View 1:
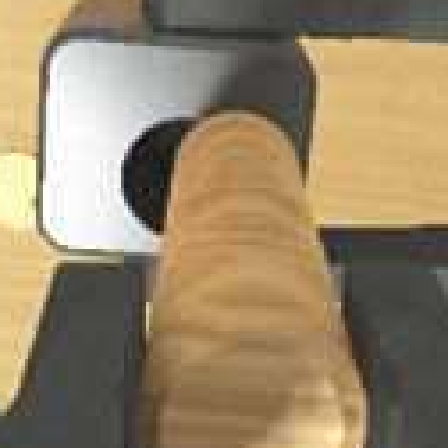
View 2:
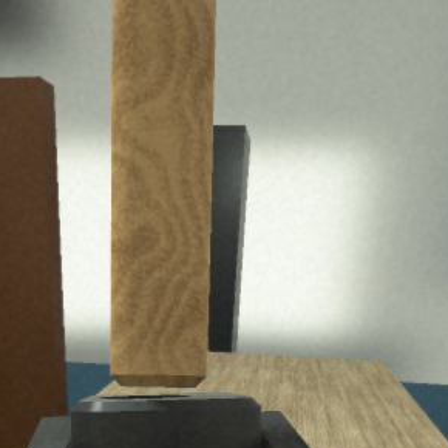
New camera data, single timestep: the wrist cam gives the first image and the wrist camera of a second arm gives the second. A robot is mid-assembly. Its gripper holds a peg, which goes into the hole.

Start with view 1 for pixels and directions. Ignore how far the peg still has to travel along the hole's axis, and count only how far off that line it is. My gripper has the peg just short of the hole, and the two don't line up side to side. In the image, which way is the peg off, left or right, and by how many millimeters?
Right, 7.9 mm
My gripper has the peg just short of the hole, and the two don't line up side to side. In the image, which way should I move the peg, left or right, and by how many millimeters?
Left, 7.9 mm
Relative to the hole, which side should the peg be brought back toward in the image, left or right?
Left
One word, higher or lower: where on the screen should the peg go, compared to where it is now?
lower
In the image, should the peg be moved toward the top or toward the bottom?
Bottom
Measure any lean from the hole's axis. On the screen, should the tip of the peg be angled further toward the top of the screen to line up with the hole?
Yes
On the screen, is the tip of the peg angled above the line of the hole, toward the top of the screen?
No
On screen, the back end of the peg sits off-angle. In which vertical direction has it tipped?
Up
